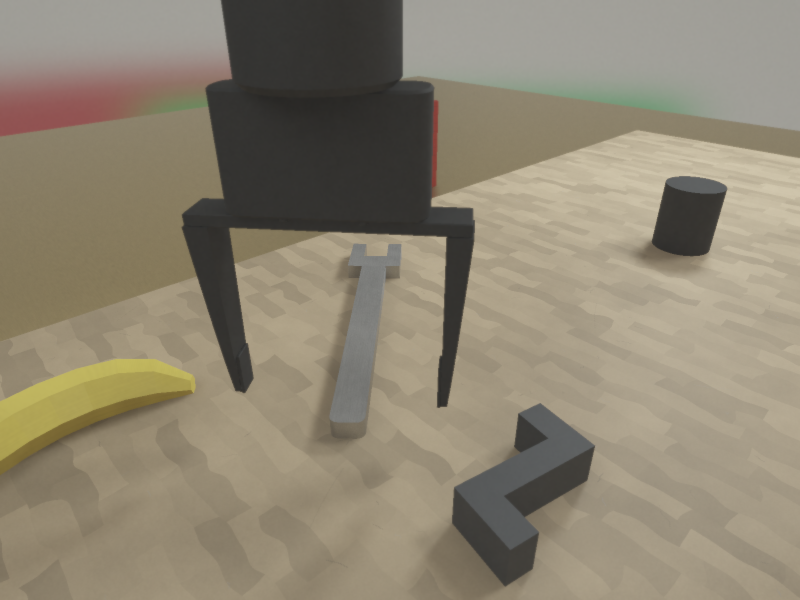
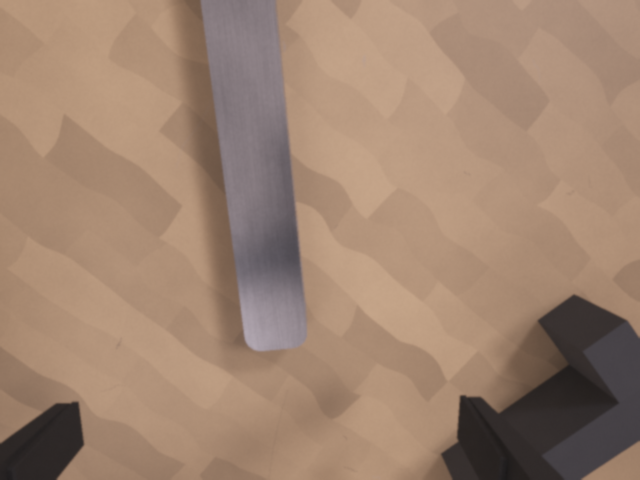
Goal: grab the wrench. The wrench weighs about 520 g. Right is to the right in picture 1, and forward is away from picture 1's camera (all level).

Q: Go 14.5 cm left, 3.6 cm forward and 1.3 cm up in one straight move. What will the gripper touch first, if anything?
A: Nothing
